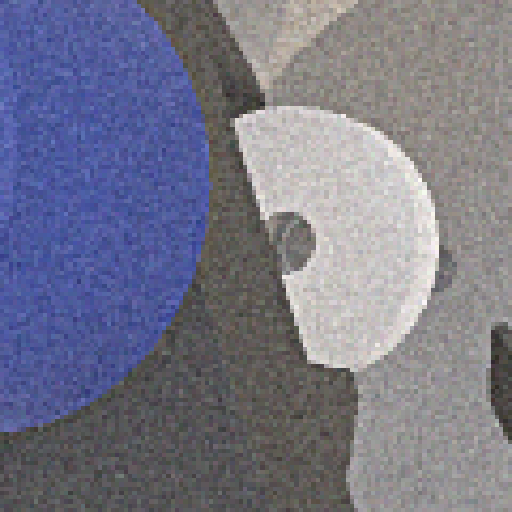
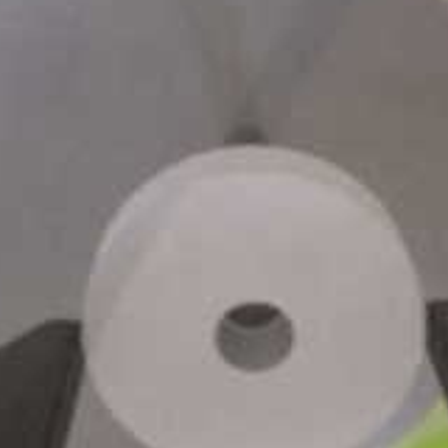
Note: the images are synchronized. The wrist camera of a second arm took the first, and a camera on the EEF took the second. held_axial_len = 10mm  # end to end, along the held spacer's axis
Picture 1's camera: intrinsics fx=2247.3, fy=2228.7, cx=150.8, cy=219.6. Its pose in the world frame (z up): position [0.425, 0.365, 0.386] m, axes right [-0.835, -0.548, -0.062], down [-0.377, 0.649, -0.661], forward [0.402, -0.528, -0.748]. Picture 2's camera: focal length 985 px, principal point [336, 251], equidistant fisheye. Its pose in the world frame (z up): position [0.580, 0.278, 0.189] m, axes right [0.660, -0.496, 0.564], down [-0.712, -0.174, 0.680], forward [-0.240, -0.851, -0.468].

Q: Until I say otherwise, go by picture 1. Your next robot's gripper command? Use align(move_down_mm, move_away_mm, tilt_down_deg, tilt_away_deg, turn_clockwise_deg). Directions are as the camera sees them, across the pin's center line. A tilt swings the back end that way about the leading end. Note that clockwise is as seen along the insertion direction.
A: align(0.0, -0.2, 0, 0, 0)
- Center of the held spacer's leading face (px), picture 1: [309, 247]
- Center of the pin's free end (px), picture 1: [310, 246]
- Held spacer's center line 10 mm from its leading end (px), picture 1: [285, 242]
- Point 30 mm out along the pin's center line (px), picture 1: [236, 233]
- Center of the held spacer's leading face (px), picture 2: [252, 299]
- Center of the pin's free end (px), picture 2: [252, 299]
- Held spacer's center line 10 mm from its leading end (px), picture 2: [254, 336]
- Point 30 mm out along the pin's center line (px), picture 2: [259, 433]
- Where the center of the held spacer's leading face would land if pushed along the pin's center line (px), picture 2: [252, 298]
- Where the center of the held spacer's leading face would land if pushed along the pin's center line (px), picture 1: [309, 247]
